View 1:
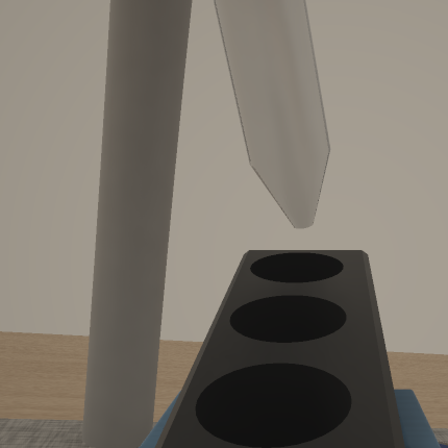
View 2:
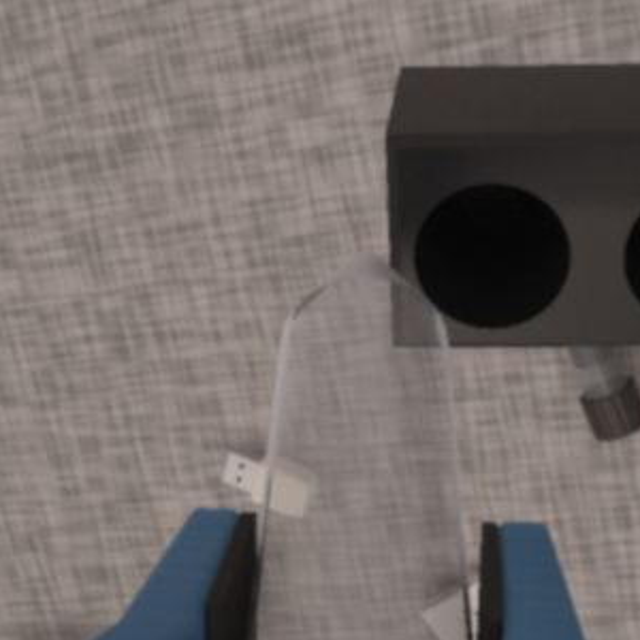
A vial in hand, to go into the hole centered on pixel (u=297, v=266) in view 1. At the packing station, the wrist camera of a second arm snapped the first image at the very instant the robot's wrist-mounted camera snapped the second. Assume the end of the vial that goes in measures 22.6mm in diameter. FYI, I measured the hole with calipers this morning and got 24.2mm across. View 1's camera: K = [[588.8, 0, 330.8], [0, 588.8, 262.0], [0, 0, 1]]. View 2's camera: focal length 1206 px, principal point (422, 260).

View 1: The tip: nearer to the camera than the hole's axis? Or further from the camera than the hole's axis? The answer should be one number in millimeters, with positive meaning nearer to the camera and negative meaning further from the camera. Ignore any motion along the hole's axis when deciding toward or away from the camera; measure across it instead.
-18.8
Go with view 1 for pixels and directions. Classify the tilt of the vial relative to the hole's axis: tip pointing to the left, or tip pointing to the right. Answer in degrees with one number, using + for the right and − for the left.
+9.7
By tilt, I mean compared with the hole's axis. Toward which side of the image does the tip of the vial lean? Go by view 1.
Right
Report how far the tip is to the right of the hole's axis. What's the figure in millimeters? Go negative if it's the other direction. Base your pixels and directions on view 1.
+2.0
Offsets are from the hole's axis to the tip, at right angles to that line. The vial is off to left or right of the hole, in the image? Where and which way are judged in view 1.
Right
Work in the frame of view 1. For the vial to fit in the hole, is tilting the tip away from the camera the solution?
No
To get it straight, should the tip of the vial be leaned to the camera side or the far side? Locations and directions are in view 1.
Lean it 3.1° to the camera side.
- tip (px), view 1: (303, 225)
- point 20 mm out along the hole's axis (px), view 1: (295, 190)
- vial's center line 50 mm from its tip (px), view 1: (267, 41)
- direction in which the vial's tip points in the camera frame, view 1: [0.16, 0.91, 0.37]
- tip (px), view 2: (365, 268)
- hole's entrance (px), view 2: (492, 258)
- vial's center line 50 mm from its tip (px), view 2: (362, 500)
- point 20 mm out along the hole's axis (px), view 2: (494, 312)
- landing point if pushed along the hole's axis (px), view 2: (369, 253)
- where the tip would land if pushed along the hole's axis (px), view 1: (303, 245)
